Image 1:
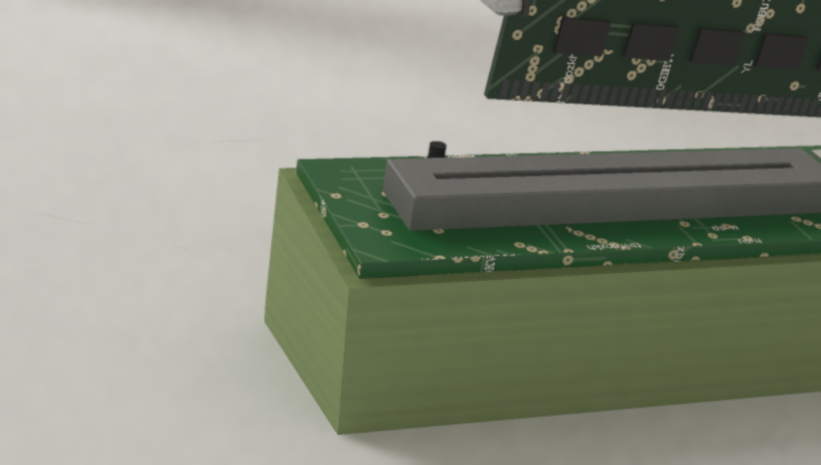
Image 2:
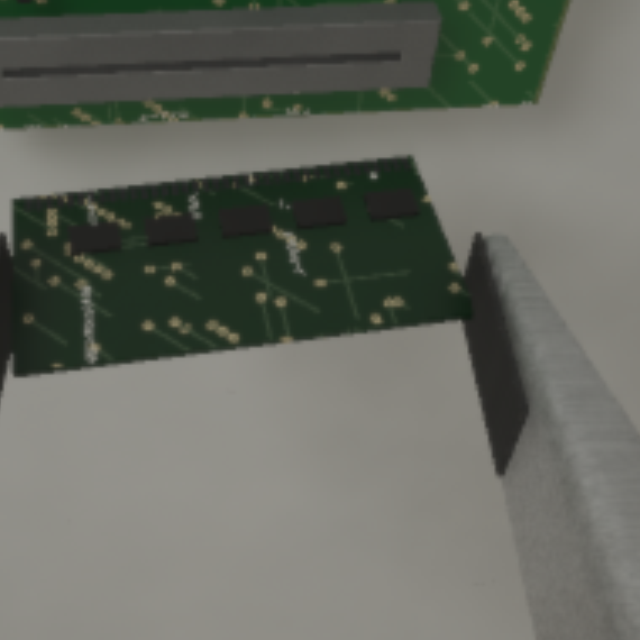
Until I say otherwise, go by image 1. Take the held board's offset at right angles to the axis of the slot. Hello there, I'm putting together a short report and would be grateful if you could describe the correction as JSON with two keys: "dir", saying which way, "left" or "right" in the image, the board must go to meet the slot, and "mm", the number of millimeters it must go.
{"dir": "left", "mm": 7.6}
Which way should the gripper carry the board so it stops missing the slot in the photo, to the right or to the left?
It should carry it to the left.
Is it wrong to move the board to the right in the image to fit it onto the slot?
Yes
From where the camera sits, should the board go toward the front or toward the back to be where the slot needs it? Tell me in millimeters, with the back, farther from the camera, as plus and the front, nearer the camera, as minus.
+10.5 mm
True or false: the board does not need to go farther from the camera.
False
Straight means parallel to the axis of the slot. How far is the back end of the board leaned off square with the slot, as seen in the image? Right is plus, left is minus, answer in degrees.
5°
